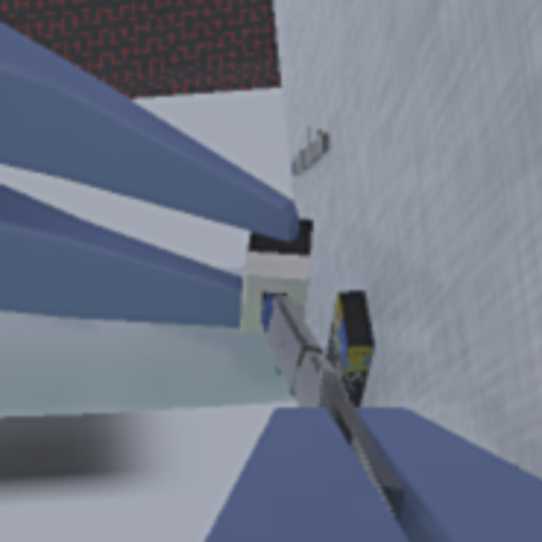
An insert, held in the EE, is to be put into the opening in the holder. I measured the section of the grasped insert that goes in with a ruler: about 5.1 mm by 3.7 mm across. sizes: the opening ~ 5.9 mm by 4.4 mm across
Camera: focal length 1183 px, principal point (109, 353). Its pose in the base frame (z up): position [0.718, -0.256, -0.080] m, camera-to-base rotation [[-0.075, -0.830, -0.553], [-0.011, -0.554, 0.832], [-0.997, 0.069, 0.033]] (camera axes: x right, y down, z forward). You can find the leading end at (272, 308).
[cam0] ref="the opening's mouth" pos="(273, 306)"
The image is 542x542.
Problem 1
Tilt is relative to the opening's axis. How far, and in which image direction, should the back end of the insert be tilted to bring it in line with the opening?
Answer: 9° to the left
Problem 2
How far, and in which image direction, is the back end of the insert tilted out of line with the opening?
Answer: 9° to the right
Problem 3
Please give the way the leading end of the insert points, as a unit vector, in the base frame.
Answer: [-0.30, 0.95, 0.01]
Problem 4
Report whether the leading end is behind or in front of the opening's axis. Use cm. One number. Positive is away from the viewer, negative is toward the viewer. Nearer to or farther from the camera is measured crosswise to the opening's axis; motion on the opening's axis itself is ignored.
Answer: -0.13
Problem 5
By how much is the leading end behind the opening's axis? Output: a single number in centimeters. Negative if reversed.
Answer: -0.13
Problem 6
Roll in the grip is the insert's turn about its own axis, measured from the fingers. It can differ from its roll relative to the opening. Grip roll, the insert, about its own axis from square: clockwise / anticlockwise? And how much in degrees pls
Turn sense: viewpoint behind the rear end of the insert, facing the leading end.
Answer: Hard to tell from this view: somewhere between 34° clockwise and 5° clockwise. A closer look or another angle would help.
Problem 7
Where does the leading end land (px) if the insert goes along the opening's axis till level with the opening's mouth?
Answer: (273, 300)
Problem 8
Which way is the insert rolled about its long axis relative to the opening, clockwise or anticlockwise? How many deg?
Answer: Hard to tell from this view: probably between 31° clockwise and 2° clockwise. I'd look again from closer, or from another side.
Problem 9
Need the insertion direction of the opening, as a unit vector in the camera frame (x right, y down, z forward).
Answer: [0.18, -0.56, 0.81]
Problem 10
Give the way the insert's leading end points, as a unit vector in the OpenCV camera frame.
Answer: [0.00, -0.28, 0.96]
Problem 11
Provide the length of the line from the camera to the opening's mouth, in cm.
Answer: 21.9 cm
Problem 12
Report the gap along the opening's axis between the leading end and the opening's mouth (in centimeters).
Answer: 0.29 cm
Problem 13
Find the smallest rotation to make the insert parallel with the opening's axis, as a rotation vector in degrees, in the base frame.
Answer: [-11, -3, -18]
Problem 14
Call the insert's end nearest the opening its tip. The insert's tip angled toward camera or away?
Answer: away
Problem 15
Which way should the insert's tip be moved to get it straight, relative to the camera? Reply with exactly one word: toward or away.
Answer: toward
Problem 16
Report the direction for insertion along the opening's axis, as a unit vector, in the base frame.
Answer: [0.01, 0.98, -0.19]
